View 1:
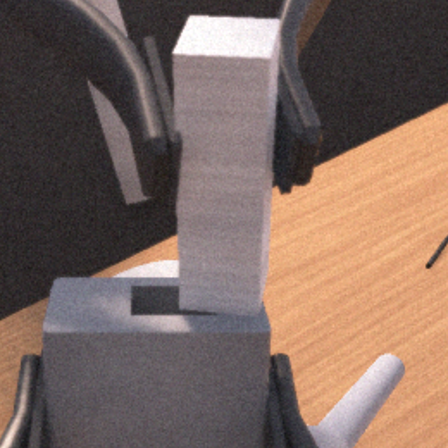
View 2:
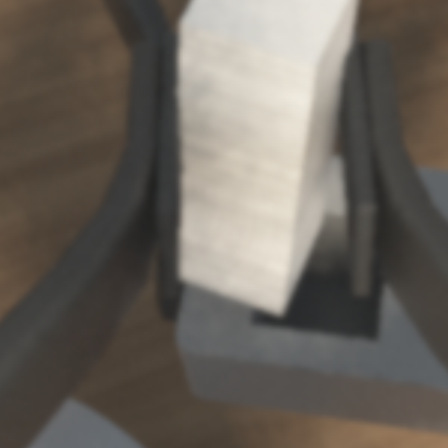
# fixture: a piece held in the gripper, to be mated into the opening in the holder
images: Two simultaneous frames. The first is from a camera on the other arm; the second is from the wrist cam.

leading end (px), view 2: (247, 248)
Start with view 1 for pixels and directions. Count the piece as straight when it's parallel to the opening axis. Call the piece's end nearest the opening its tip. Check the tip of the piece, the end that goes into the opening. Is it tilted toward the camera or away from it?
Away from it
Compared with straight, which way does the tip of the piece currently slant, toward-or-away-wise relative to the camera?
Away from the camera
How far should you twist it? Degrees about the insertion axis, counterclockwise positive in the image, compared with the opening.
+13
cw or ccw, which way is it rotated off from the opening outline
cw
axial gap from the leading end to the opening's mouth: 2.4 mm
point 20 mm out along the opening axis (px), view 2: (324, 221)
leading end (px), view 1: (224, 288)
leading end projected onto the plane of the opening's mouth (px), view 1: (224, 301)
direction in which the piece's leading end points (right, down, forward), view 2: [-0.04, 0.63, 0.78]
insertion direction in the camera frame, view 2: [0.05, 0.40, 0.92]
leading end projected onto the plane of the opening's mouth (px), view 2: (247, 254)
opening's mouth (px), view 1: (172, 299)
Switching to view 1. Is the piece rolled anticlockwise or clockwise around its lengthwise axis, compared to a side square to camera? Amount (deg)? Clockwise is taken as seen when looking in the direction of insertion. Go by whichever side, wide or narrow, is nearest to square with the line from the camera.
clockwise, 8°
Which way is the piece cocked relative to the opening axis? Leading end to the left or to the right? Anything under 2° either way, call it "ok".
ok
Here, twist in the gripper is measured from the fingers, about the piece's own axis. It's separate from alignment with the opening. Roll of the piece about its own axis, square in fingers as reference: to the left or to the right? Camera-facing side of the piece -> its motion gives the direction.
left
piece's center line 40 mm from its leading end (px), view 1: (227, 81)
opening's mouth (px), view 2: (322, 271)
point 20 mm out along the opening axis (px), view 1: (174, 192)
